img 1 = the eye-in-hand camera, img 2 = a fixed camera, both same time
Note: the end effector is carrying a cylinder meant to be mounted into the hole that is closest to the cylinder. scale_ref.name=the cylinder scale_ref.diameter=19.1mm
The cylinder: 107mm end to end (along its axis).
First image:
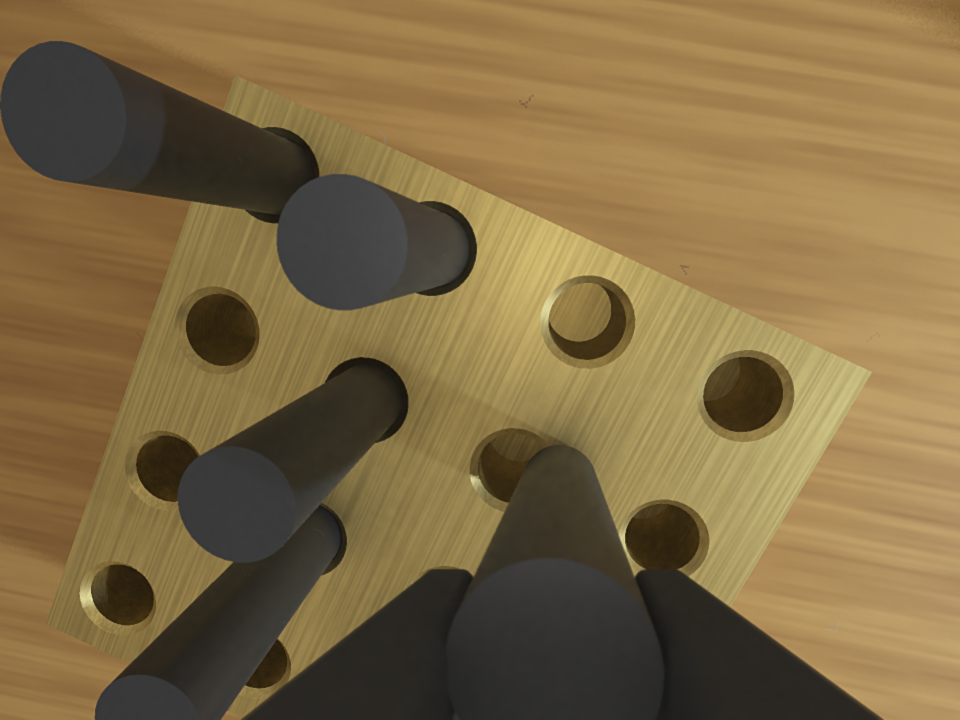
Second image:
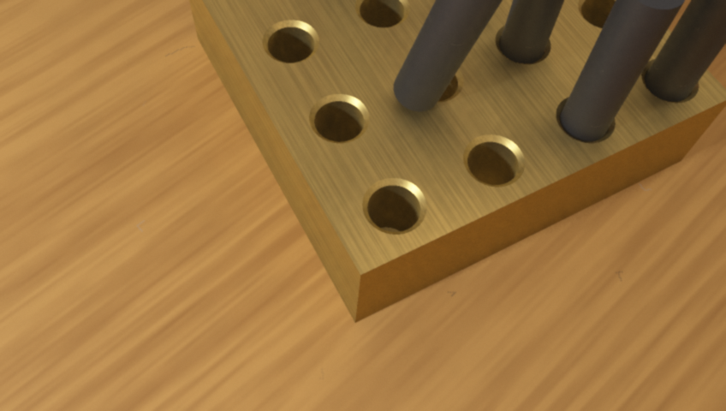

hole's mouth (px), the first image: (513, 471)
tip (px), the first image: (559, 481)
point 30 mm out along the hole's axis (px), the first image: (507, 518)
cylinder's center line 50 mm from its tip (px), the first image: (557, 524)
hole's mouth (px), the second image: (434, 79)
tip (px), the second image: (416, 90)
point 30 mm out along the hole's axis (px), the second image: (445, 27)
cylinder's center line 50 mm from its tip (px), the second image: (461, 12)
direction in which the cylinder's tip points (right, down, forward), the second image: [-0.23, 0.39, 0.89]
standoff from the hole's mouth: 3 mm
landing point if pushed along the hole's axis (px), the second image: (415, 95)
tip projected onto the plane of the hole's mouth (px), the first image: (559, 477)
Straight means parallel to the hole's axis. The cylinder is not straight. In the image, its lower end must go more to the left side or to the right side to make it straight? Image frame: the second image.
right
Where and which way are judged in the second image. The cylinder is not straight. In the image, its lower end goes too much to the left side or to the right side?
left
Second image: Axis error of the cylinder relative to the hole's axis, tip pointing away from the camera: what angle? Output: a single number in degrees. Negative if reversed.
3
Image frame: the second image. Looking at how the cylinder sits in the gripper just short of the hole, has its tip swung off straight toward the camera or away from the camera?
Its tip has swung 3° away from the camera.
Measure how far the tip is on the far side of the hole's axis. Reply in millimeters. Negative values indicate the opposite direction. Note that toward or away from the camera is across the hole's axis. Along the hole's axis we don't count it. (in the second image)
-10
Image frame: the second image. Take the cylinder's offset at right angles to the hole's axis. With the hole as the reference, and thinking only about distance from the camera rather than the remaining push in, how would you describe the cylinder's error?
Closer to the camera than the target
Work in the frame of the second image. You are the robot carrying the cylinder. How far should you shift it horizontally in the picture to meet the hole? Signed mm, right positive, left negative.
+6 mm
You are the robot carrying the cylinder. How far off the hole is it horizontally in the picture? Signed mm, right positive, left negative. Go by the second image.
-6 mm
